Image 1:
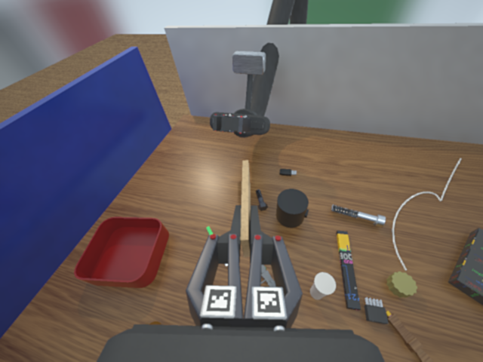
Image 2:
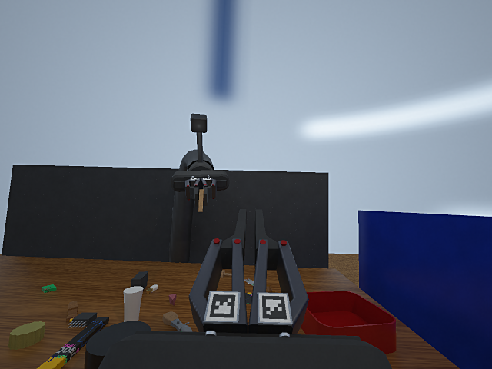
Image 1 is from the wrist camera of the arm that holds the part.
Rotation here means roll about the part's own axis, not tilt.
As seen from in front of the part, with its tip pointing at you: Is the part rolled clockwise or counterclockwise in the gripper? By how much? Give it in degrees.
clockwise, 5°
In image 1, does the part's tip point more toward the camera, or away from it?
away
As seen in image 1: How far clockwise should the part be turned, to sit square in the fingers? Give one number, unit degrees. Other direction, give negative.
5
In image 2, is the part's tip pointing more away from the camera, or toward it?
toward
